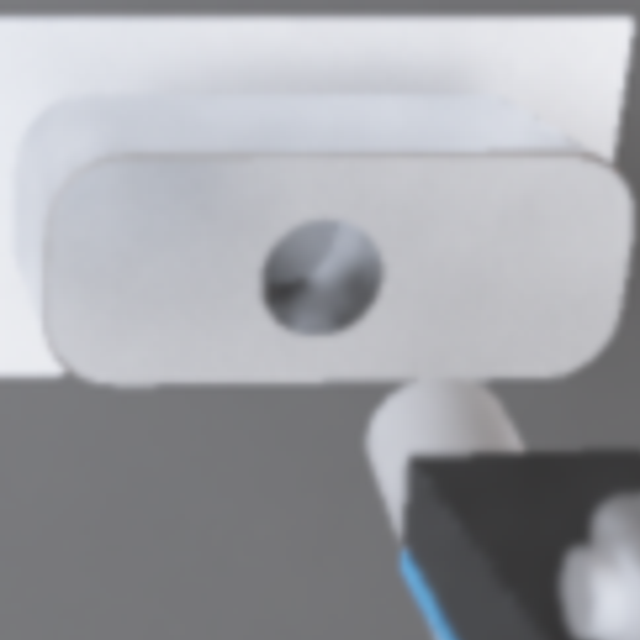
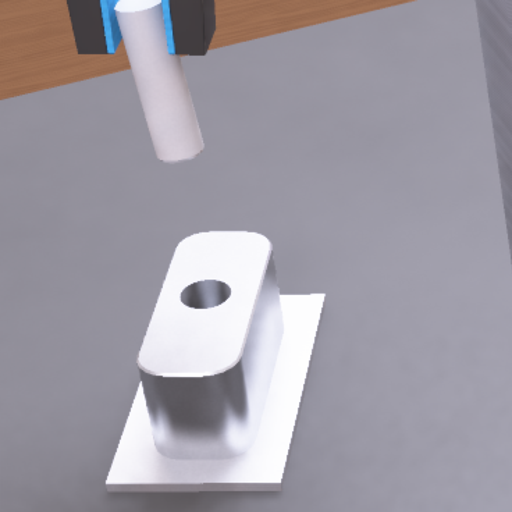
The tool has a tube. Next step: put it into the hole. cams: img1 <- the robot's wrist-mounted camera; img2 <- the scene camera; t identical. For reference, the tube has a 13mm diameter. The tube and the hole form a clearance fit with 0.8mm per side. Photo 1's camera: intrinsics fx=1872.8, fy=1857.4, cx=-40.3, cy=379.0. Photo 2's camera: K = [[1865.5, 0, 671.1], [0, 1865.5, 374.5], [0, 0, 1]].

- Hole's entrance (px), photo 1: [321, 278]
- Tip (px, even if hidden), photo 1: [435, 432]
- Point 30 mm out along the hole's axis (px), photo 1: [399, 369]
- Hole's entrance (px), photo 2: [205, 294]
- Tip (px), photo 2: [181, 153]
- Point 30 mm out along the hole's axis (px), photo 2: [189, 206]
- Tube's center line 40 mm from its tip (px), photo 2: [142, 16]
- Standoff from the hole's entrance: 46.3 mm
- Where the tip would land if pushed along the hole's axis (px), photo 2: [206, 291]
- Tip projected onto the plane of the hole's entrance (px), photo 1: [308, 279]
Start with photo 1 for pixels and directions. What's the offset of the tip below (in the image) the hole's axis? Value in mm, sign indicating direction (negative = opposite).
0.1
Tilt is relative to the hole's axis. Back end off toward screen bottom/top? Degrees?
Toward screen bottom, 6°
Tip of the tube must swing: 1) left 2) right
1
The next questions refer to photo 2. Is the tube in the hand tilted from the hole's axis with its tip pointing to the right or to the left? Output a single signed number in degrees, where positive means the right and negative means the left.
5
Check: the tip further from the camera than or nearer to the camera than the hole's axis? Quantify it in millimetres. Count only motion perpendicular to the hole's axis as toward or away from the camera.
Further, 1.5 mm
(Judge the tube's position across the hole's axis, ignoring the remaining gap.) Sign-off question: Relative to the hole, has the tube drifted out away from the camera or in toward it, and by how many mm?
Out away from the camera, 1.5 mm
